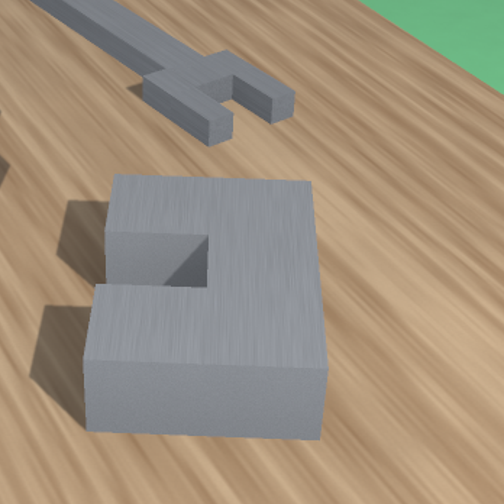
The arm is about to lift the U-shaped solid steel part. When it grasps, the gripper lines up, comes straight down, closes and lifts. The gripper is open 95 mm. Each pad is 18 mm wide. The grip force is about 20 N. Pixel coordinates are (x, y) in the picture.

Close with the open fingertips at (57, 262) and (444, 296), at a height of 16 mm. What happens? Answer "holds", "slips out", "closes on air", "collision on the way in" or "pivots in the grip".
holds
